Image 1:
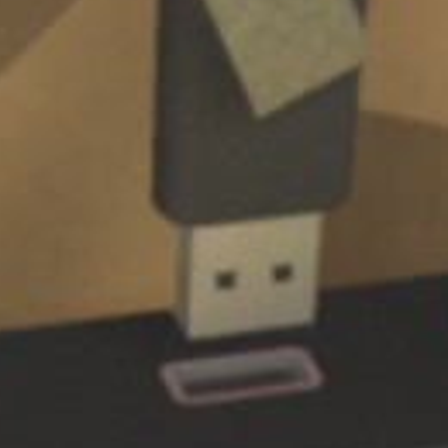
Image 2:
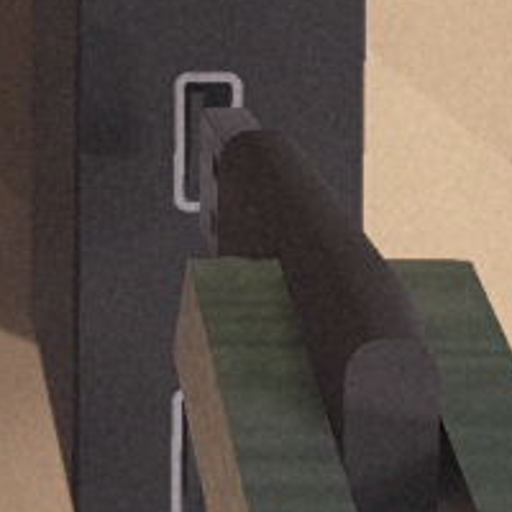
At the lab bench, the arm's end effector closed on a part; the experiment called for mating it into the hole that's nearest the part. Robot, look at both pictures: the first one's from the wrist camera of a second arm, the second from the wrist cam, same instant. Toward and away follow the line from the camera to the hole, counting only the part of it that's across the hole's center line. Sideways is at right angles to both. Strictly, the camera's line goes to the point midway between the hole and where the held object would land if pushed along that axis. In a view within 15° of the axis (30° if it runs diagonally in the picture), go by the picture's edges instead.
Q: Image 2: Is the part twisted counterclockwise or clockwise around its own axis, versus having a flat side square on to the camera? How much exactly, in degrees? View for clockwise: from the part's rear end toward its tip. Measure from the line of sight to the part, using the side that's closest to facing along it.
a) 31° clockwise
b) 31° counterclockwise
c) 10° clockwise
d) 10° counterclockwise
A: a
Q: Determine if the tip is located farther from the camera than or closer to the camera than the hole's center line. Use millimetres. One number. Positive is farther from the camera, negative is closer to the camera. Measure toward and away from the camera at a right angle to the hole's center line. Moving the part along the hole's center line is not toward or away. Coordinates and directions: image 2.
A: 0.1
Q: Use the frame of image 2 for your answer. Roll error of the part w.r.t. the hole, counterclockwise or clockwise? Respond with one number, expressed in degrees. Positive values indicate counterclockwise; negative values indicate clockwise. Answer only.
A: 0
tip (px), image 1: (243, 319)
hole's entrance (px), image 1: (241, 375)
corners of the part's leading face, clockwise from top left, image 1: (173, 314), (298, 298), (314, 323), (187, 340)
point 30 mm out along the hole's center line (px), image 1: (259, 74)
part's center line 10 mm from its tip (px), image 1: (249, 220)
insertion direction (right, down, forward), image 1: [-0.03, 0.72, 0.70]
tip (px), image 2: (223, 168)
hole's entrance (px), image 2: (207, 141)
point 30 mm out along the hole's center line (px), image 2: (302, 298)
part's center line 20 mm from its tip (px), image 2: (286, 273)
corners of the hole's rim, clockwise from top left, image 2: (184, 81), (232, 81), (231, 202), (183, 201)
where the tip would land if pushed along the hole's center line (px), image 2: (207, 142)
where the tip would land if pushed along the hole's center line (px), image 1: (240, 375)
